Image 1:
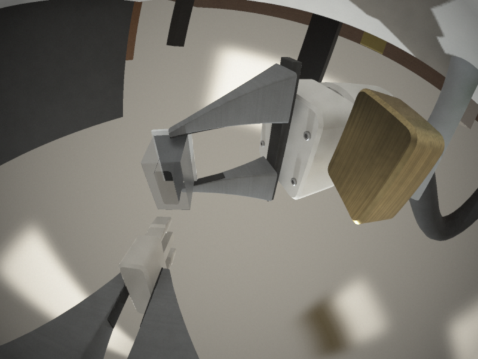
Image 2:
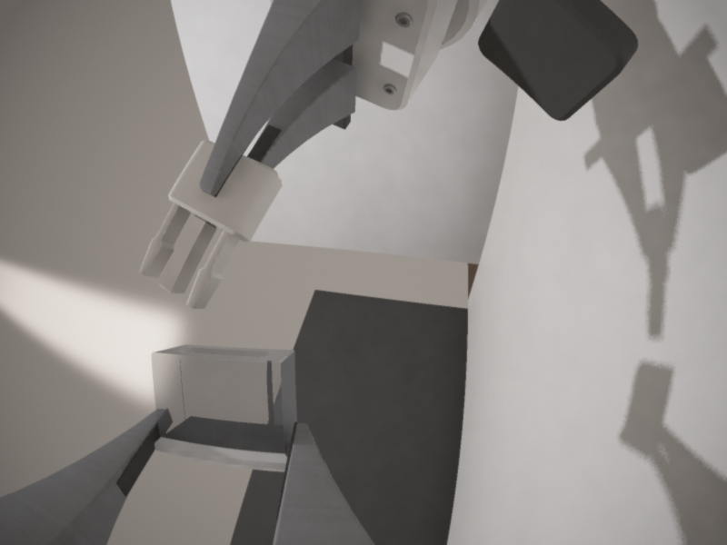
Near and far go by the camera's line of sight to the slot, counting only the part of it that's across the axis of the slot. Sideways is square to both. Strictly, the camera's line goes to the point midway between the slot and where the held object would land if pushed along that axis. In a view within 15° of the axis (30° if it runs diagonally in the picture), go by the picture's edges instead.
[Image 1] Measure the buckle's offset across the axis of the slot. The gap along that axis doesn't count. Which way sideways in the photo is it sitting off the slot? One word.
right
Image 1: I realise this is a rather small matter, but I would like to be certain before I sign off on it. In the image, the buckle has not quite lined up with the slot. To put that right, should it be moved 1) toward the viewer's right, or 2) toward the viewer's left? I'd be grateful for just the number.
2
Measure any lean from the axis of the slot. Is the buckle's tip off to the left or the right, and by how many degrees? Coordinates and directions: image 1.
The right, 10°
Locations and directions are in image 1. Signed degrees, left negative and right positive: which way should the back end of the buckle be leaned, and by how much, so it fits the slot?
+10°
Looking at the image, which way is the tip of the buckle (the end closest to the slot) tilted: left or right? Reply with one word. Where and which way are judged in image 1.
right
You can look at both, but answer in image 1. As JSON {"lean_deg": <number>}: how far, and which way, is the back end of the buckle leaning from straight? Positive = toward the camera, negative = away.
{"lean_deg": 26}
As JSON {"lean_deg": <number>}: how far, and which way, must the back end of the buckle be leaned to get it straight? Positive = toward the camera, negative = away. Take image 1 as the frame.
{"lean_deg": -26}
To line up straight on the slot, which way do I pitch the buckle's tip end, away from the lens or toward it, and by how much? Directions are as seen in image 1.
Toward the lens, 26°
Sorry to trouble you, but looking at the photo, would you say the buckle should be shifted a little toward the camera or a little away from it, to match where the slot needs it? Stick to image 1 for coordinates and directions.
toward
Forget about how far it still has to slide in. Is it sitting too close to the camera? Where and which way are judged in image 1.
No
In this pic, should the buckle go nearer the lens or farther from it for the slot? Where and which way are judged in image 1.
Nearer
